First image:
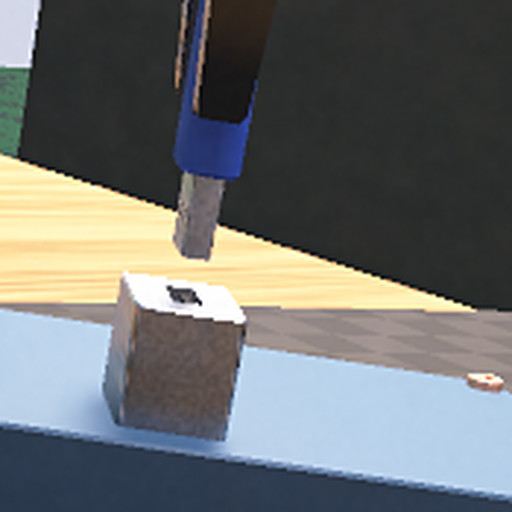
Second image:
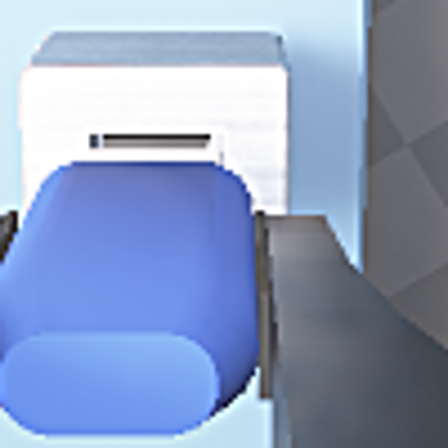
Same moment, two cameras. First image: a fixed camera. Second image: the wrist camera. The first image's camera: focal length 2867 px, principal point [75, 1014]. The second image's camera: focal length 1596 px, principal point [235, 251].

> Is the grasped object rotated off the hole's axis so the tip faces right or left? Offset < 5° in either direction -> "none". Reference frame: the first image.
none
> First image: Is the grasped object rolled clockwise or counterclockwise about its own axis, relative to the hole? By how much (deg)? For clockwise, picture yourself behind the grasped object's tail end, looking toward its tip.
0°
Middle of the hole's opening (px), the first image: [183, 295]
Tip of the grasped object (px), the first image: [190, 252]
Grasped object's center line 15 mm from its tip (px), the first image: [209, 148]
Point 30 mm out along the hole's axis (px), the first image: [220, 87]
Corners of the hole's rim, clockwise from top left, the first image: [163, 284], [194, 289], [204, 306], [172, 301]
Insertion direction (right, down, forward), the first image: [-0.16, 0.90, 0.41]
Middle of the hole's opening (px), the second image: [155, 157]
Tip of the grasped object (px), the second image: [151, 175]
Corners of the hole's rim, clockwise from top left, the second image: [87, 131], [223, 131], [223, 182], [88, 182]
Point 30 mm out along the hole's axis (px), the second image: [135, 255]
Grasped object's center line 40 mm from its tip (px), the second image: [118, 333]
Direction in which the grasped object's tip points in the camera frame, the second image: [0.00, -0.30, 0.96]
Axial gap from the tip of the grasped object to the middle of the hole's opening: 6 mm
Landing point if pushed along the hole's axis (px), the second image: [155, 157]
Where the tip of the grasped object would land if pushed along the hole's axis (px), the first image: [183, 295]
